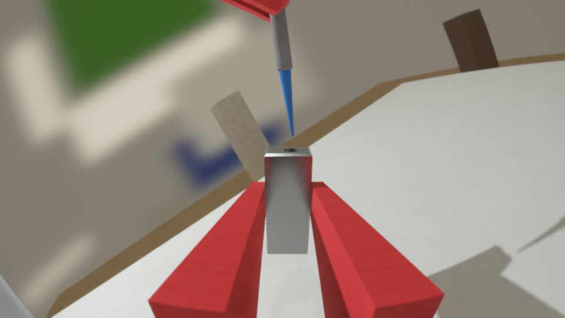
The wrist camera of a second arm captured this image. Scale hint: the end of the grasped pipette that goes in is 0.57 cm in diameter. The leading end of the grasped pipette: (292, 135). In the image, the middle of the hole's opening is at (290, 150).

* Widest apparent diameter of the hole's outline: 14 px
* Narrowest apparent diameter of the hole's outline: 4 px
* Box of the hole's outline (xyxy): [284, 148, 297, 151]
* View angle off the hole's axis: 75°
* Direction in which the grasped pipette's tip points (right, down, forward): [0.12, 0.96, 0.27]
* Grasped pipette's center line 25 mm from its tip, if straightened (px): (293, 85)
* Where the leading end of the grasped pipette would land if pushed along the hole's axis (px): (292, 150)
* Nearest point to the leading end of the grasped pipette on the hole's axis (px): (290, 135)
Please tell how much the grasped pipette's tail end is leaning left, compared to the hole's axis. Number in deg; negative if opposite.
7
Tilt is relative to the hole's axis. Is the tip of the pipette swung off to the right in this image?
Yes.
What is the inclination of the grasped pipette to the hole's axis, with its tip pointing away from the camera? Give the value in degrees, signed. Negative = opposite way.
-1
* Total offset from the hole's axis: 1.8 mm
